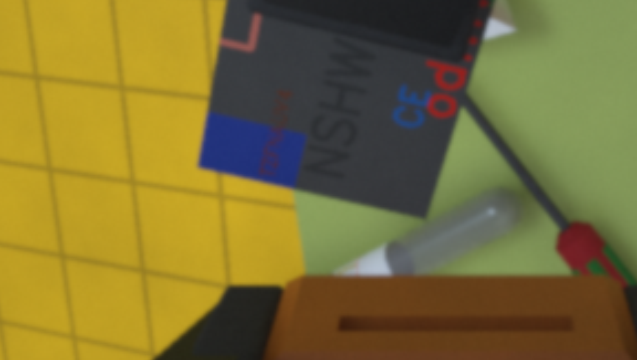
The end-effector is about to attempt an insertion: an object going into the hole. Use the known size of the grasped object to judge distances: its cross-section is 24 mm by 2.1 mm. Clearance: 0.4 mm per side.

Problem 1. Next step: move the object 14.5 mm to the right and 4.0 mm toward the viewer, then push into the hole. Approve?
No. Tilt the object's rear end 14° to the left and 12° away from the viewer, pivoting on its leading end. Then make that move, and push it straight in.
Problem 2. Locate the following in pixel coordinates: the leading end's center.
x=314, y=189
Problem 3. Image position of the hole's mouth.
x=456, y=323
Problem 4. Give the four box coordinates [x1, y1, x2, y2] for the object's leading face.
[196, 157, 426, 220]
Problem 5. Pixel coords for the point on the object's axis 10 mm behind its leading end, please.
x=333, y=110
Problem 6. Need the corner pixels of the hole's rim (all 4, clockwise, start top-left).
x=339, y=316, x=572, y=316, x=575, y=331, x=336, y=331
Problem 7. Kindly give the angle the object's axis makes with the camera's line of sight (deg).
53
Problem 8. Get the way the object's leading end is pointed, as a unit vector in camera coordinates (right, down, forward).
[-0.26, 0.85, 0.47]
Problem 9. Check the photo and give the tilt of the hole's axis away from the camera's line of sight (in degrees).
57
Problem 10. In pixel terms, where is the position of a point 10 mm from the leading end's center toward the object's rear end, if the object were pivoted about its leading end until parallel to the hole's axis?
x=309, y=99
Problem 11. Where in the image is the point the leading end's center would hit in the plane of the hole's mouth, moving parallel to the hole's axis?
x=319, y=308
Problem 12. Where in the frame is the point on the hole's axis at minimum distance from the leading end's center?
x=456, y=201
